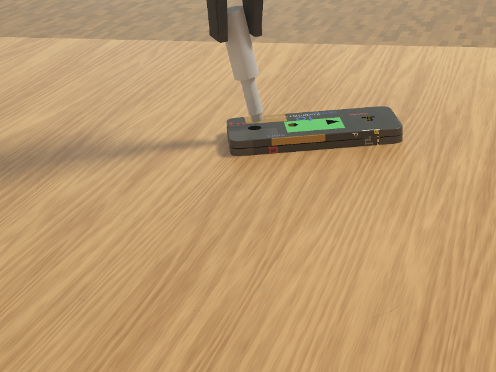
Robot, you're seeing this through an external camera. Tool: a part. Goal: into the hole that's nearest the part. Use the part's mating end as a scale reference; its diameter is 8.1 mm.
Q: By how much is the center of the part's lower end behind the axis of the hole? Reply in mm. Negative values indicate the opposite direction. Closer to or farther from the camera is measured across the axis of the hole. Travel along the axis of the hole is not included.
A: 7.4
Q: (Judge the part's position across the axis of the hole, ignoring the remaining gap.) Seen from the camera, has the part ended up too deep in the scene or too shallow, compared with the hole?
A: Too deep
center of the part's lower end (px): (257, 119)
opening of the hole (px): (254, 127)
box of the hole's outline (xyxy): [247, 125, 261, 130]
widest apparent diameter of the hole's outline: 13 px
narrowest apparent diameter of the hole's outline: 4 px
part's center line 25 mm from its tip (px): (249, 85)
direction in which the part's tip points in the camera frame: [0.23, 0.89, 0.38]
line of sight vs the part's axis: 71°
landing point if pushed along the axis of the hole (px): (257, 124)
